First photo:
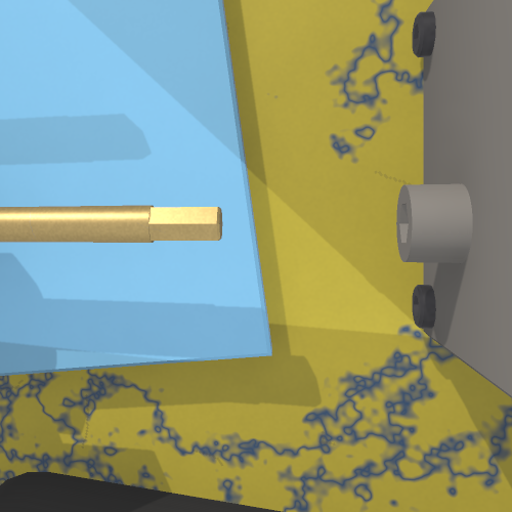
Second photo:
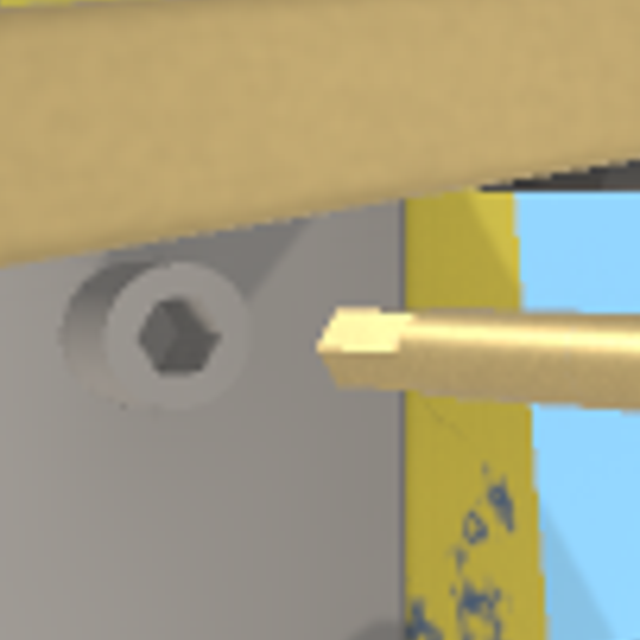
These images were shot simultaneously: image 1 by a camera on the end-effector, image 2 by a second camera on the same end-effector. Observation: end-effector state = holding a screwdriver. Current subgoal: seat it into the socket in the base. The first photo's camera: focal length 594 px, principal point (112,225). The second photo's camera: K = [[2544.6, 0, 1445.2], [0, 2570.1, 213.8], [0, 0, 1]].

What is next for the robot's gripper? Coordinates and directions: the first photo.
It's lined up and straight, so slide it straight in.
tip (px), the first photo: (221,223)
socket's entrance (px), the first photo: (403,223)
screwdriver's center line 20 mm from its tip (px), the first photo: (88,224)
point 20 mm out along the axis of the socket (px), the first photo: (248,223)
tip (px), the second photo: (355,347)
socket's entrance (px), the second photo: (179,336)
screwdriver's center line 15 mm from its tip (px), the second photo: (482,354)
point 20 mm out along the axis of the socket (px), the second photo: (324,345)
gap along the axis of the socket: 23.9 mm
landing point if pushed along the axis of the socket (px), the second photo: (179,336)
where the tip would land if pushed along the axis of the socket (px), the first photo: (403,223)
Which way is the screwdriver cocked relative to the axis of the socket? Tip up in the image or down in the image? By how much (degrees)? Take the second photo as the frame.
0°
